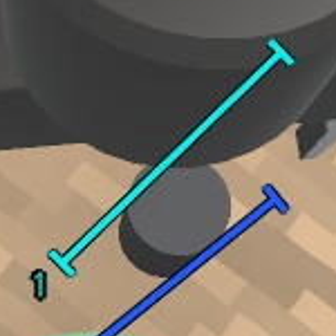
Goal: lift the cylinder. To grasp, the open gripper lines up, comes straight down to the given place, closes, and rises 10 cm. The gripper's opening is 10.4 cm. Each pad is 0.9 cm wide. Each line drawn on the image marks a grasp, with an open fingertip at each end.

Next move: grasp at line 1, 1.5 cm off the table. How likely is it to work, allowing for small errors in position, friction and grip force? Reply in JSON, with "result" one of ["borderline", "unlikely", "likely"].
{"result": "unlikely"}
